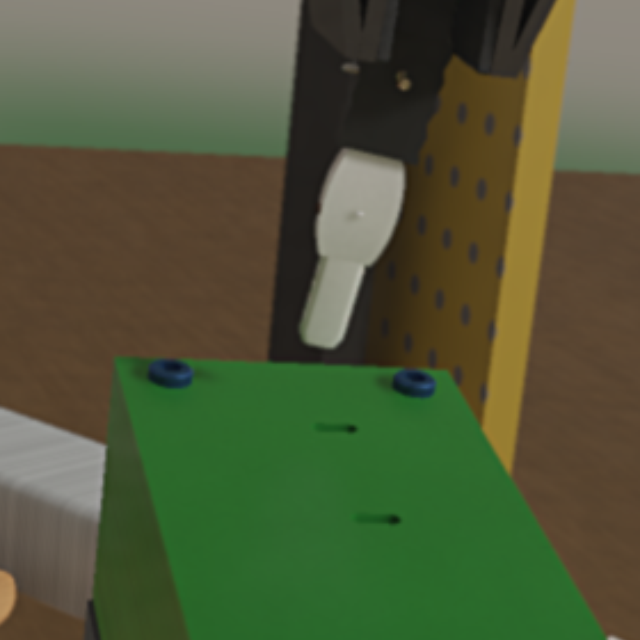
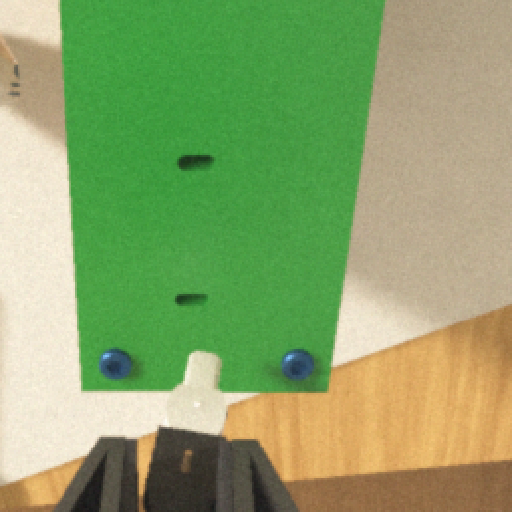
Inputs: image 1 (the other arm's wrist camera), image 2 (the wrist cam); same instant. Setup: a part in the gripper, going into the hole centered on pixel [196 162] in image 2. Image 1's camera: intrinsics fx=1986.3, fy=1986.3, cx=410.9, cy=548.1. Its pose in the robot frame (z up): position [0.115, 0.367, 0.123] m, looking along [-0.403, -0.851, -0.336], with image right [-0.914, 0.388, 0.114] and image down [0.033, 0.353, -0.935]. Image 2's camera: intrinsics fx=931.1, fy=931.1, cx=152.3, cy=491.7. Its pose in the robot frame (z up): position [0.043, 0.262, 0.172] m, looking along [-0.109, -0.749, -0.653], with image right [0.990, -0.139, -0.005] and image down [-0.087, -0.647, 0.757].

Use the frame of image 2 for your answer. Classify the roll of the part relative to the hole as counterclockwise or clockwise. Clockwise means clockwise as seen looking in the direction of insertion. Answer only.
Clockwise

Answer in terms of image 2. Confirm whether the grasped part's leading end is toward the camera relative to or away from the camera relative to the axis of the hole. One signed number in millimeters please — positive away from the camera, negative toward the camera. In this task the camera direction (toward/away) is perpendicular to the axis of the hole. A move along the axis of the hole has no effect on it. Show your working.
Image 2: leading end at (205, 356), hole at (196, 162)
Image 1: leading end at (317, 343), hole at (376, 518)
Let g be the gap along the axis, d the offset away from image 2's camera, and s the offset to the right in image 2
s ≈ -0.7 mm
In image 2 it looks 26.1 mm out along the axis: 0.35 g + 0.94 d + 0.01 s = 26.1
In image 1 it looks 17.6 mm out along the axis: 0.89 g + 0.43 d - 0.18 s = 17.6
Solving: g = 7.6 mm, d = 25.0 mm
Answer: +25.0

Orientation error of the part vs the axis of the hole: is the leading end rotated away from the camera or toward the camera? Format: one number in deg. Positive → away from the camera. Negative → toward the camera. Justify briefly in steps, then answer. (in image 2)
Leading end at (205, 356)
30 mm back along its center line: (184, 476)
If it were straight, that would be at (215, 491)
The difference has a component of 15.5 px toward the camera
At about 6.54 px/mm, that's 15.5 / 6.54 = 2.4 mm
Its back end leans asin(2.4 / 30) = 5° that way, so its leading end points away from the camera
Answer: +5

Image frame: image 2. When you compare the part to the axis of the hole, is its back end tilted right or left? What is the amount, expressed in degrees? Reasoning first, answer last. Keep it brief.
Leading end at (205, 356)
30 mm back along its center line: (184, 476)
If it were straight, that would be at (215, 491)
The difference has a component of 29.6 px left
At about 8.5 px/mm, that's 29.6 / 8.5 = 3.5 mm
Its back end leans asin(3.5 / 30) = 7° that way, so its leading end points right
Answer: 7° left

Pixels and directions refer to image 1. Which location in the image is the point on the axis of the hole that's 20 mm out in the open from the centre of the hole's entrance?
(406, 333)

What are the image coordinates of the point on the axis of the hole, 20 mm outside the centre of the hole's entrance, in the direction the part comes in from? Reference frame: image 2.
(201, 227)

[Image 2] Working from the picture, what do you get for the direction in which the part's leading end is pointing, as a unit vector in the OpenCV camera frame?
[0.13, -0.59, 0.80]

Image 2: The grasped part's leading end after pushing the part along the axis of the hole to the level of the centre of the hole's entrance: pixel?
(203, 328)

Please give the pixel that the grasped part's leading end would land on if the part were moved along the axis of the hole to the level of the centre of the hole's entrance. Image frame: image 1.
(308, 407)
